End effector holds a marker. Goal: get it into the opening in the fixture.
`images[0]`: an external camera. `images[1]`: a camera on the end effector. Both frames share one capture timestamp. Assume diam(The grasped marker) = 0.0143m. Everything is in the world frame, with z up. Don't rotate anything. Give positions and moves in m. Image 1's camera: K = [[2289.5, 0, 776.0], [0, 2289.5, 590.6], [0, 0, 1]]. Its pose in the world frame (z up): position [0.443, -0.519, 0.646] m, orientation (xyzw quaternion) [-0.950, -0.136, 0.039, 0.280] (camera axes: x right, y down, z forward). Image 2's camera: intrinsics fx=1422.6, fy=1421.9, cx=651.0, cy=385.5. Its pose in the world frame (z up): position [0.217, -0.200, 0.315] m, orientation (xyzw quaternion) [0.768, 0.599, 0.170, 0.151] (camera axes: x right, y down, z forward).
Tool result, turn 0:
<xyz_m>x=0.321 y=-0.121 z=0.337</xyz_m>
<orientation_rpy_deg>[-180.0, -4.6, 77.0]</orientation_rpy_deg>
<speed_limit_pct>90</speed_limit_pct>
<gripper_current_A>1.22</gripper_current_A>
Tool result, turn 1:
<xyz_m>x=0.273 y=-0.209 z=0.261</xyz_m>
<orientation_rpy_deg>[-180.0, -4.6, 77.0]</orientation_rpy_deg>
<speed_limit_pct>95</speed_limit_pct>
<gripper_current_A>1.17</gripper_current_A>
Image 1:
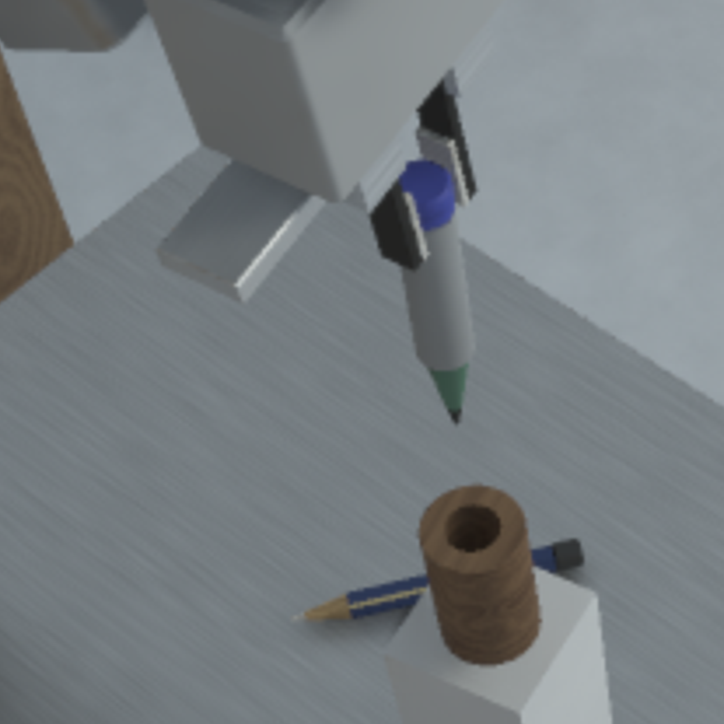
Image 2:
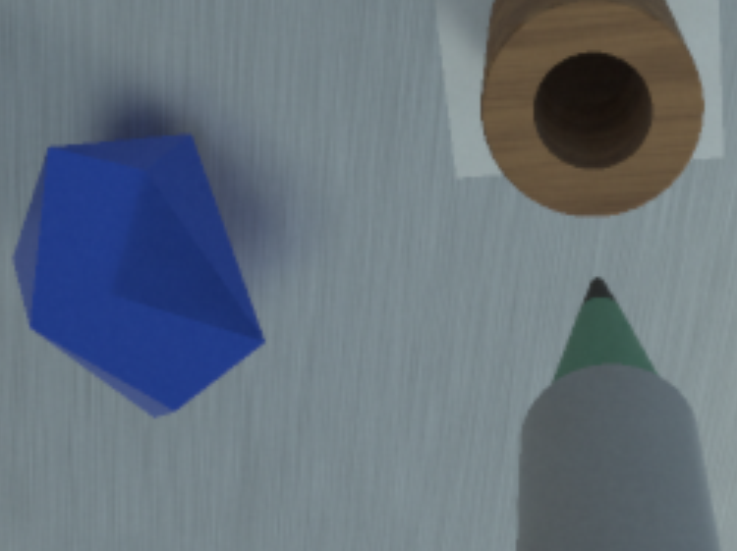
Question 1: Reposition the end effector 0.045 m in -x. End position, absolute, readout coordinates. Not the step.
x=0.228 y=-0.209 z=0.261

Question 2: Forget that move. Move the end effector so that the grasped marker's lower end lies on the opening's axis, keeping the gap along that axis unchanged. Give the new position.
x=0.270 y=-0.206 z=0.261
